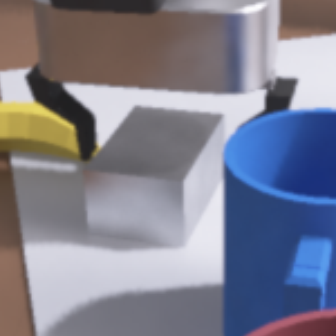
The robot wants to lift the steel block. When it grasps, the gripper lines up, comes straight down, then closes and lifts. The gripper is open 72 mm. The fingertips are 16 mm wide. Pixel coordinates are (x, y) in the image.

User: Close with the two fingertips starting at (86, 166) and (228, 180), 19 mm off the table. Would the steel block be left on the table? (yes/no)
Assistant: no
